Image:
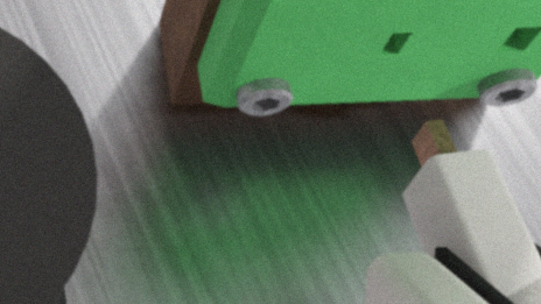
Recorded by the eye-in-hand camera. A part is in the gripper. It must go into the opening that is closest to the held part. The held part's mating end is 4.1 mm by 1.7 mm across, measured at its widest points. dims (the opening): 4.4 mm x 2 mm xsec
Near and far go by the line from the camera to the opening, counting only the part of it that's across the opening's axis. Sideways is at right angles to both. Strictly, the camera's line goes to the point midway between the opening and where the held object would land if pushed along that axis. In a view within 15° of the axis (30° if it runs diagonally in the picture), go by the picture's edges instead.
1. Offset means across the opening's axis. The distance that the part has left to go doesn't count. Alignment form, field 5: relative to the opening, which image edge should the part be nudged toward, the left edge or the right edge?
Left edge
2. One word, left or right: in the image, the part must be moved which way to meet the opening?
left
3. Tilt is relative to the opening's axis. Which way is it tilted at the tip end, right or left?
left
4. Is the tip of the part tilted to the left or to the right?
The tip is tilted to the left.
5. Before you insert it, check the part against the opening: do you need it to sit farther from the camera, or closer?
Farther
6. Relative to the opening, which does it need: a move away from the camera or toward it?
away
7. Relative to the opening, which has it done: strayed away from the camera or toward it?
toward
